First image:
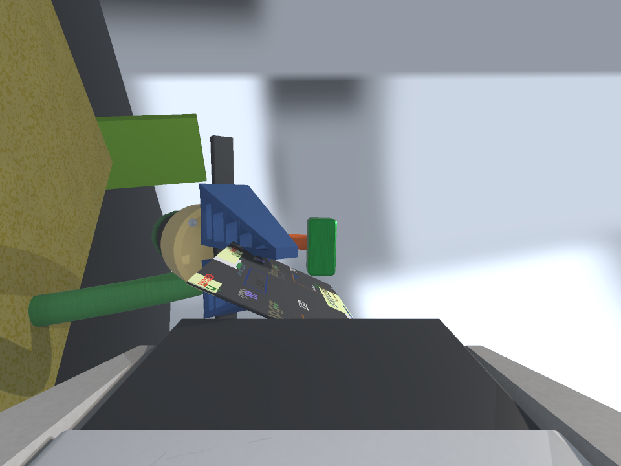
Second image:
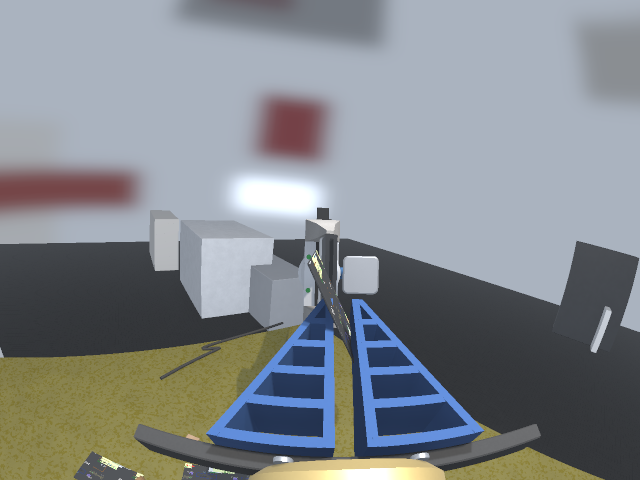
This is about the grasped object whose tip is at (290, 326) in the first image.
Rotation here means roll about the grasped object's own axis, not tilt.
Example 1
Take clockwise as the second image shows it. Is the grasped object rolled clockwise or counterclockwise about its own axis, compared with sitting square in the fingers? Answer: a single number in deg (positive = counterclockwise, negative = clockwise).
26

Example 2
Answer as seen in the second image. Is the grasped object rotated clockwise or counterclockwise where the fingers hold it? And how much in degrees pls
Counterclockwise, 26°

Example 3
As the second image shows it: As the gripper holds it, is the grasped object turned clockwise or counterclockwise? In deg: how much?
Counterclockwise, 26°
